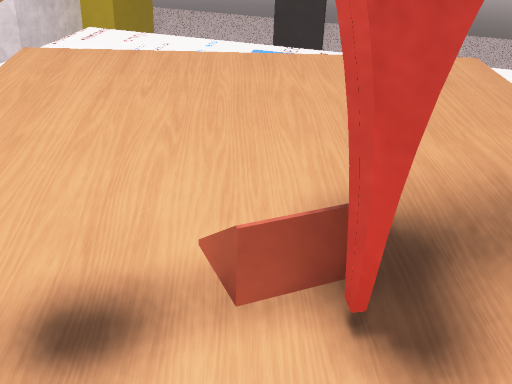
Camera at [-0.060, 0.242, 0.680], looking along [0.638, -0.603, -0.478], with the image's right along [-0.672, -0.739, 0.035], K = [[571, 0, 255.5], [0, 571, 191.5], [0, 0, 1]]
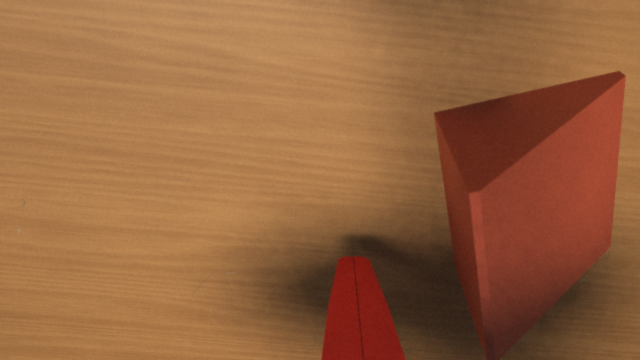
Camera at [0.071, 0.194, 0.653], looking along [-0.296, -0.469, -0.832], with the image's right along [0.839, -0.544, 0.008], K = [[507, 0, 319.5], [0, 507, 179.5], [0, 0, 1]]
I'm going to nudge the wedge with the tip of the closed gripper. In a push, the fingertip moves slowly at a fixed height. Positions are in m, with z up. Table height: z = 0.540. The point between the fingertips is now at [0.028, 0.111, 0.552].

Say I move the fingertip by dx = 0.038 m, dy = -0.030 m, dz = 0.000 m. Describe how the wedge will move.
It slides, and turns counterclockwise by about 35° (seen from above).

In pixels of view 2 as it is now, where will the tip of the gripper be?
[526, 273]

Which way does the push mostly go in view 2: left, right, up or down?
right

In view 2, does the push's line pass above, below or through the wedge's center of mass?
Below it
